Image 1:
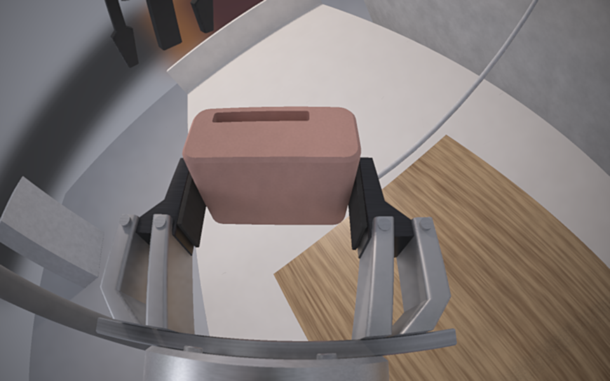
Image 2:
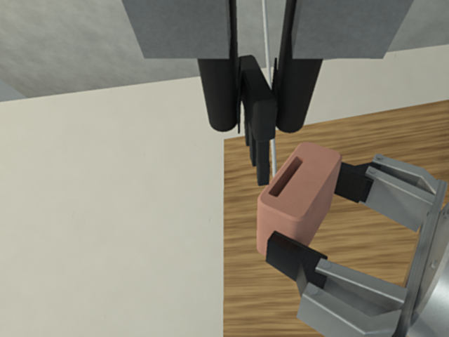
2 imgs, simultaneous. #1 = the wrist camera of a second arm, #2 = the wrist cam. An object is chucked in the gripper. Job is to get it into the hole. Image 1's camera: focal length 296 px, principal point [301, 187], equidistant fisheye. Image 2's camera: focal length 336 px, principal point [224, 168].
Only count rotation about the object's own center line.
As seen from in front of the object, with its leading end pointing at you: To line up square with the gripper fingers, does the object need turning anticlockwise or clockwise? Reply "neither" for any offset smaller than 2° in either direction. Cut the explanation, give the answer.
Anticlockwise

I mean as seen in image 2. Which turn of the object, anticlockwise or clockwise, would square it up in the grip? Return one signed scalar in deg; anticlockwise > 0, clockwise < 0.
-12

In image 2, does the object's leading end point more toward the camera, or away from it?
Away
